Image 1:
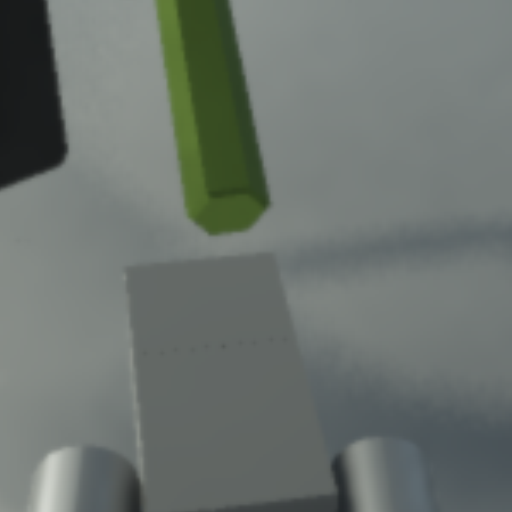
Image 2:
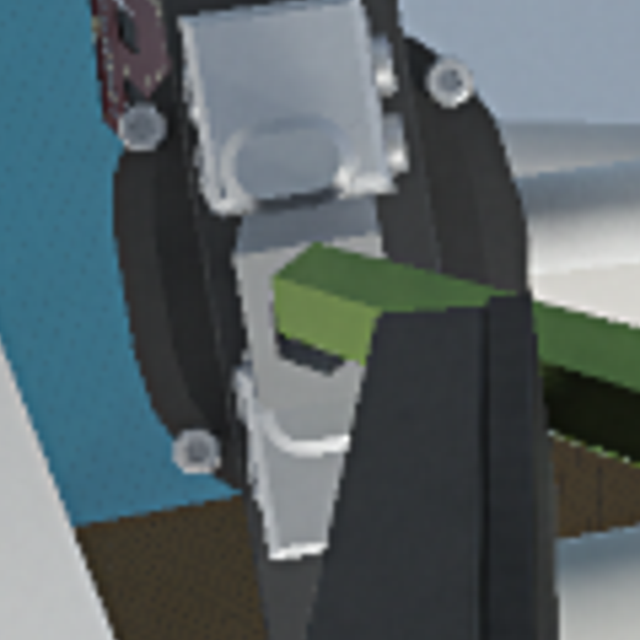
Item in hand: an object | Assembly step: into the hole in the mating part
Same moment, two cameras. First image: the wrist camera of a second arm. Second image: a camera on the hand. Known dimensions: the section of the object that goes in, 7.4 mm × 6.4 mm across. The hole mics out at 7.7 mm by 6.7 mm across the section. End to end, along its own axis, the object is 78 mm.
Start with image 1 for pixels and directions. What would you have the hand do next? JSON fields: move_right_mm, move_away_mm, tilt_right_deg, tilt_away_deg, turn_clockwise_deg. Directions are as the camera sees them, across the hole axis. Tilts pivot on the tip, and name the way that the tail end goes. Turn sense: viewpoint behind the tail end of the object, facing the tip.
{"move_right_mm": -3.8, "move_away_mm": -0.1, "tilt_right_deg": -2, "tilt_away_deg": 20, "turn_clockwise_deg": -4}
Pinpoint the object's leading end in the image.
(229, 215)
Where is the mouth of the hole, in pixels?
(201, 313)
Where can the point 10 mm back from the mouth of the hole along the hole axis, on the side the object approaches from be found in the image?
(188, 236)
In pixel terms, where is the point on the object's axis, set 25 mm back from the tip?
(193, 8)
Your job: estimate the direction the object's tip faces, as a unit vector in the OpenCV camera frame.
[0.17, 0.69, -0.70]
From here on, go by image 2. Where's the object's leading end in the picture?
(318, 295)
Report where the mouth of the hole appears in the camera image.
(320, 323)
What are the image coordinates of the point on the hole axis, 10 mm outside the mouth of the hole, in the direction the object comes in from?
(320, 347)
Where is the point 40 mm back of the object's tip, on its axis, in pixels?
(575, 377)
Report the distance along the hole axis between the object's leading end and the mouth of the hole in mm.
11.9 mm
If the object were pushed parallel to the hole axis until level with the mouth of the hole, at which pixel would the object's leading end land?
(318, 270)
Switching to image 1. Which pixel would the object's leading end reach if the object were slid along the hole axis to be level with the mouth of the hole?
(249, 303)
